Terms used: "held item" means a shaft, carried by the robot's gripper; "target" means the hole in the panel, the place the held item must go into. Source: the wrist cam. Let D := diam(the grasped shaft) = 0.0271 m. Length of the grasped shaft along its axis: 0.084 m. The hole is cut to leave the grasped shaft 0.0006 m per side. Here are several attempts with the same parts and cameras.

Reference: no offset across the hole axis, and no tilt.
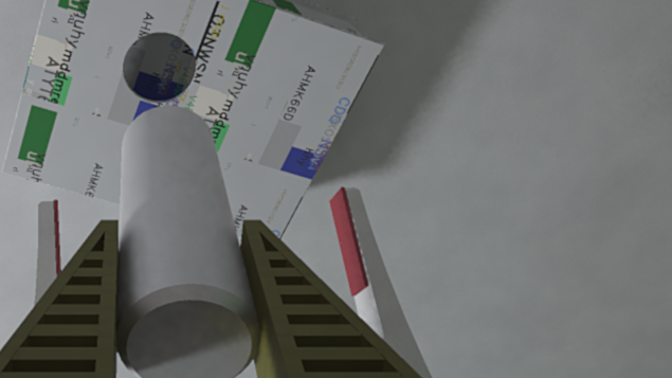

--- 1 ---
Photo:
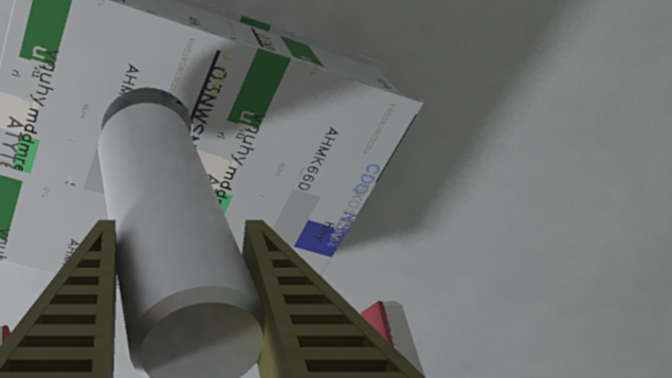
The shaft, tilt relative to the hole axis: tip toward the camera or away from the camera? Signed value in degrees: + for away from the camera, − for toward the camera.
-1
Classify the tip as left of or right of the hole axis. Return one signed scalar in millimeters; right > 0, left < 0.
-1
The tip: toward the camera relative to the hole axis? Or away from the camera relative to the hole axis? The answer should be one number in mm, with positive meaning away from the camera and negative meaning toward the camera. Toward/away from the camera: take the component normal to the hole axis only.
-2
